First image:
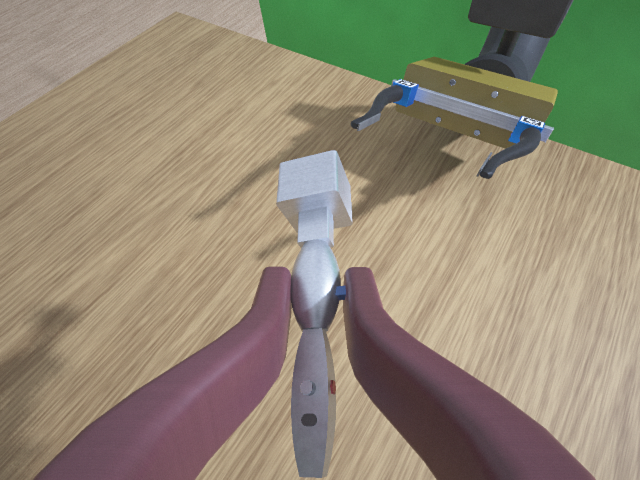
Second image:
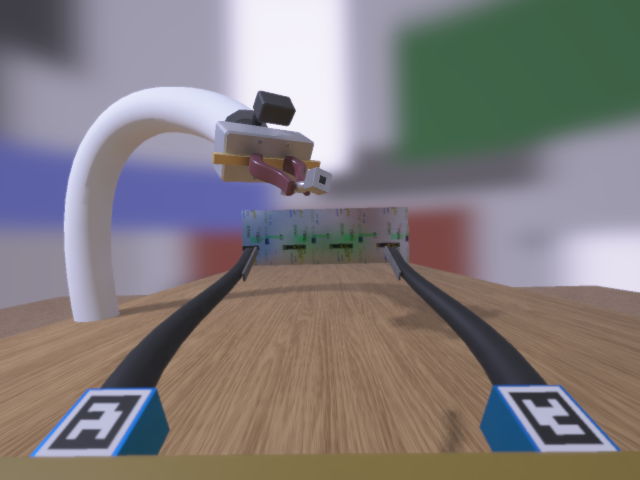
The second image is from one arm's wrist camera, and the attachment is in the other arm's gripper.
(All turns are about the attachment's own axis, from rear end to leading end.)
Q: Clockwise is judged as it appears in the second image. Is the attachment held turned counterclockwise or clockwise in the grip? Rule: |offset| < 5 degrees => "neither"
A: clockwise
